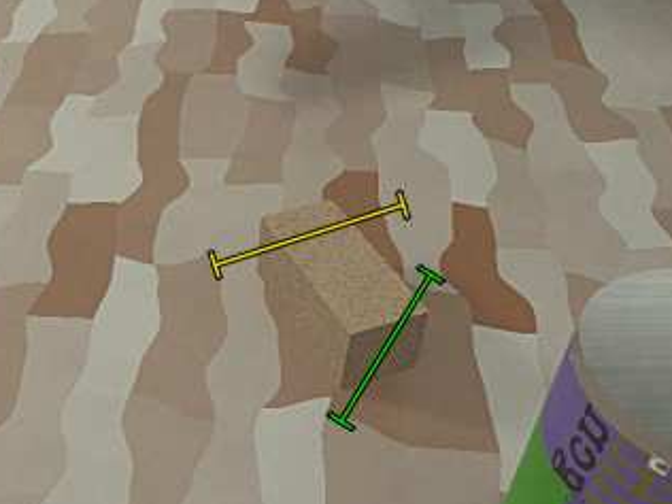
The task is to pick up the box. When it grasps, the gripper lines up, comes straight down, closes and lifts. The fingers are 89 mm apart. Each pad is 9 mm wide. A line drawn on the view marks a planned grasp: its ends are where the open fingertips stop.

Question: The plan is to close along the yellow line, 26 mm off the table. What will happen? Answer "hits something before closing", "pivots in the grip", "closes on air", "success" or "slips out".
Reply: success
